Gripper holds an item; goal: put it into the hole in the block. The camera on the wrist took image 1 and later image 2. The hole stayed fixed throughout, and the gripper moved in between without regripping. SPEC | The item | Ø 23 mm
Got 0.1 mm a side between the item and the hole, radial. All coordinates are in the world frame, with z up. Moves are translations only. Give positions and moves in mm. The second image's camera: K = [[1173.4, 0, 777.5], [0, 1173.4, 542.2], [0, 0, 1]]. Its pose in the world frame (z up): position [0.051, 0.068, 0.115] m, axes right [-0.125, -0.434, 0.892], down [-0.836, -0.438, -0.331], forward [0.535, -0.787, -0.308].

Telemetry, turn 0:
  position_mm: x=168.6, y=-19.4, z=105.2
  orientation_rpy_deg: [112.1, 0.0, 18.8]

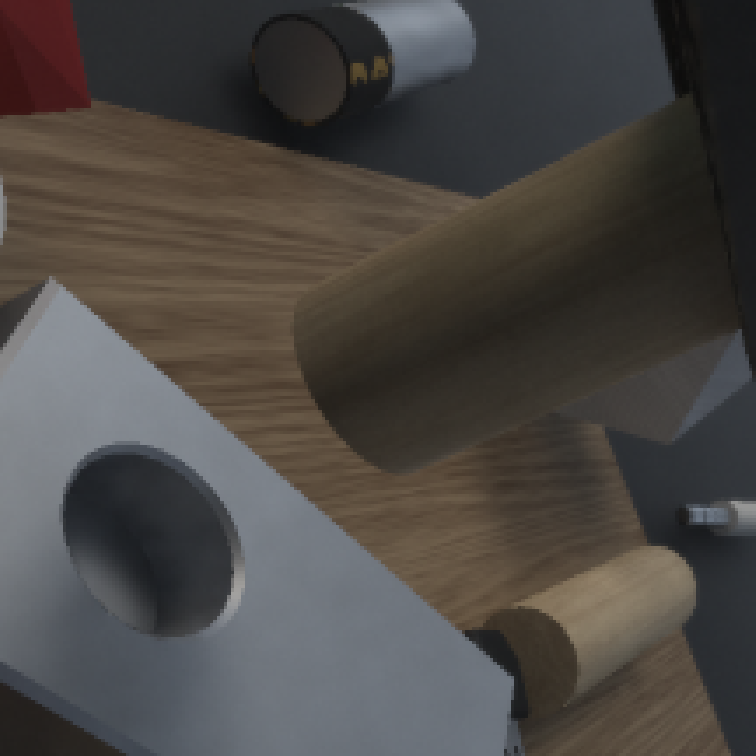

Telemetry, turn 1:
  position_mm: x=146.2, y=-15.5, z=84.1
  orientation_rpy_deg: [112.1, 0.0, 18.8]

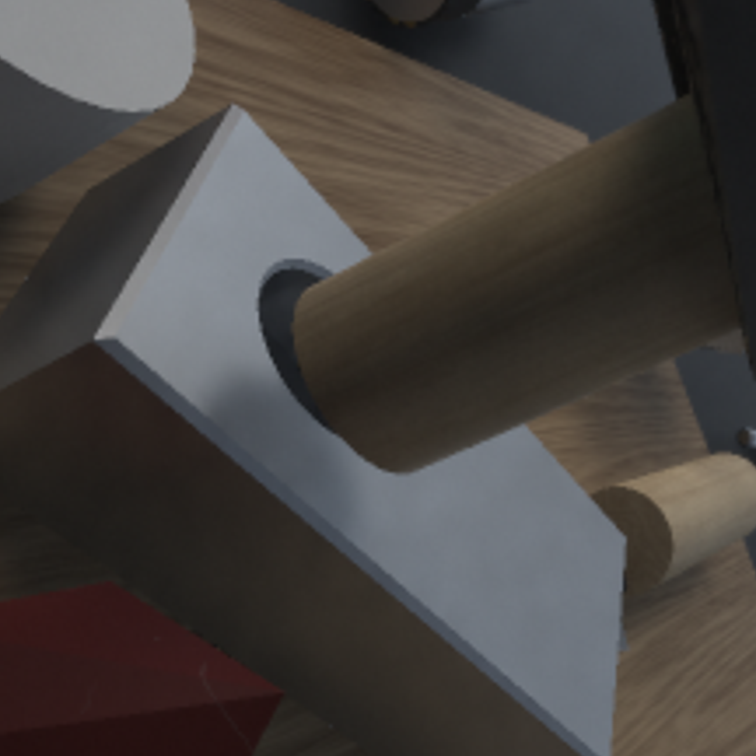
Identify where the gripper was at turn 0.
x=168.6, y=-19.4, z=105.2
